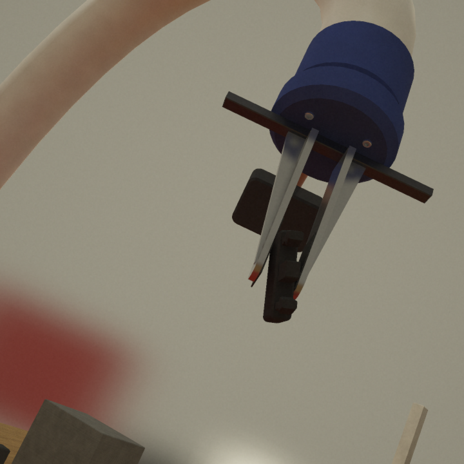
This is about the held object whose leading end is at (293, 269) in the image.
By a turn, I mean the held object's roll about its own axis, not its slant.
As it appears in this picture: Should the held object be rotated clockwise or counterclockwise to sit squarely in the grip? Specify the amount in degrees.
Clockwise, 18°
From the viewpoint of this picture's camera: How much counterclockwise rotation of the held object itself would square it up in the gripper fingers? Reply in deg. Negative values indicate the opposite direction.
-18
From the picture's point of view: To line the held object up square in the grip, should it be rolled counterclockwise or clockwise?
Clockwise
